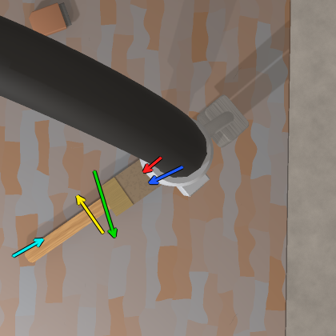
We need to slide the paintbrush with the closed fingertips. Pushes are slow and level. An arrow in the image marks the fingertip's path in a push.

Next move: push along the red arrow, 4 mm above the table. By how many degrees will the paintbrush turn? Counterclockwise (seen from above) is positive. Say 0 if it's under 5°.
0
